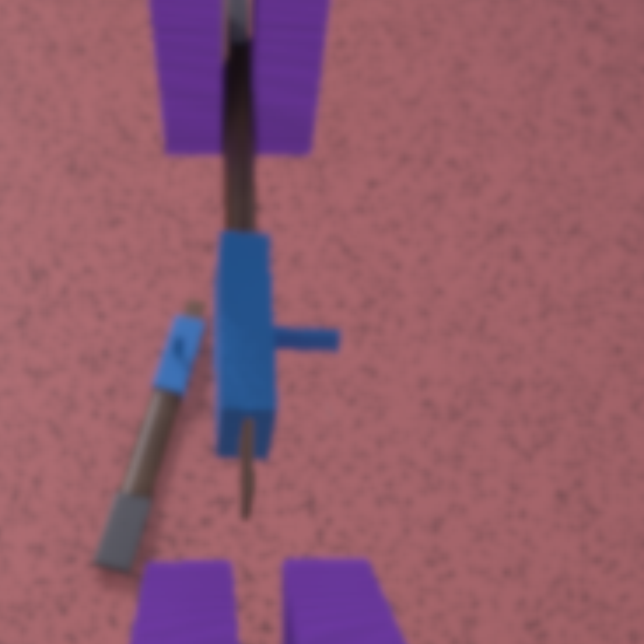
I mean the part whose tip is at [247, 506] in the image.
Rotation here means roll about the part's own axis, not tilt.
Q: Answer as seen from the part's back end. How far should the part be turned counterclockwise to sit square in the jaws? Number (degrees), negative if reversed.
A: -5
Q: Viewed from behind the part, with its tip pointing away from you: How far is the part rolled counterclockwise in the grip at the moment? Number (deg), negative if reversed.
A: 5
